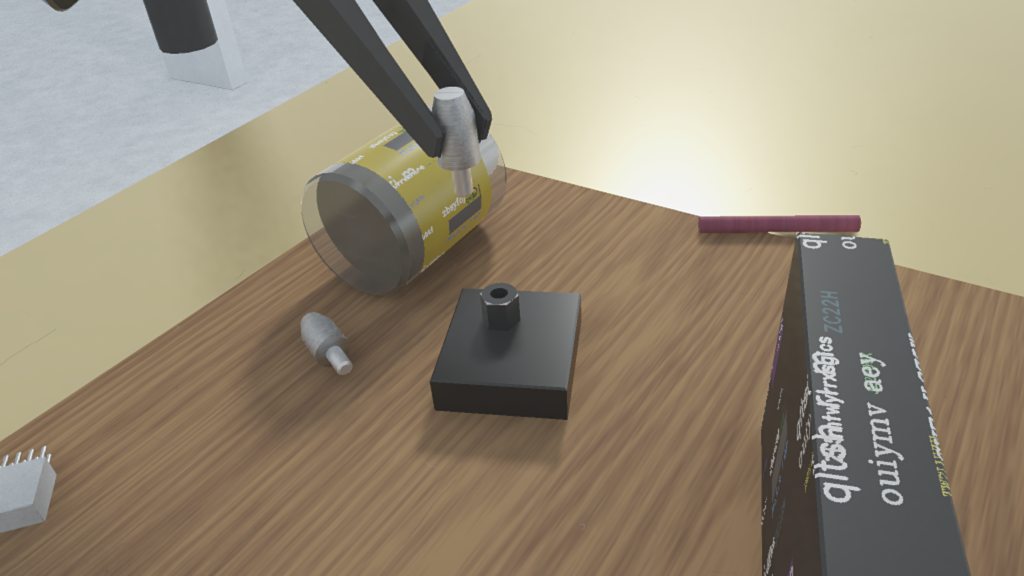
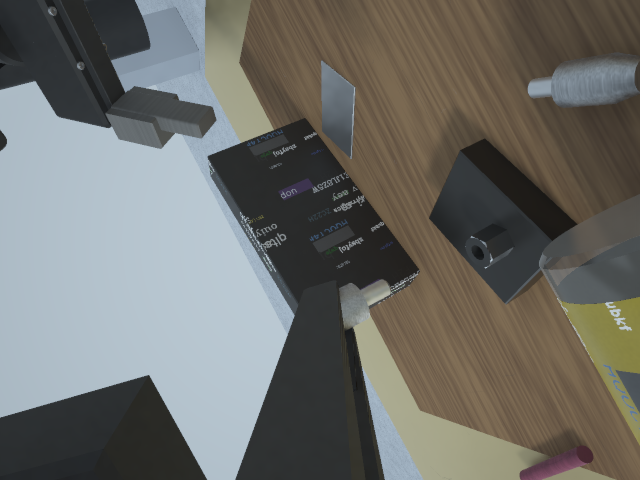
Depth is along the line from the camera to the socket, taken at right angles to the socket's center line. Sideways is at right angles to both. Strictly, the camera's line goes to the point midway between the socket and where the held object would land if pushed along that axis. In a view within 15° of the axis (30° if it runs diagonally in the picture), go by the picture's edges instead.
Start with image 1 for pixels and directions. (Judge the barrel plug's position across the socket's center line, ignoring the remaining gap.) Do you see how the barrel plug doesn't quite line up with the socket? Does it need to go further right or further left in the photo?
It needs to go further right.
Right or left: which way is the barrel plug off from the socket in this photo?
It's off to the left.
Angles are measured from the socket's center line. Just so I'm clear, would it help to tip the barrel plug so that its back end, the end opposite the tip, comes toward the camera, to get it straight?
No
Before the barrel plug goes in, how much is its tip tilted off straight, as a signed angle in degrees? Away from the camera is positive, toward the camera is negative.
+2°
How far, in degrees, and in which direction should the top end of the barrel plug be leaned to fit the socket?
2° to the right
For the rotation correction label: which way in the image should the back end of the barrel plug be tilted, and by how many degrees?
Right, 2°
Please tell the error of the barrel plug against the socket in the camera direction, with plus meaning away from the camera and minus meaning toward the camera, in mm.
-2.1 mm
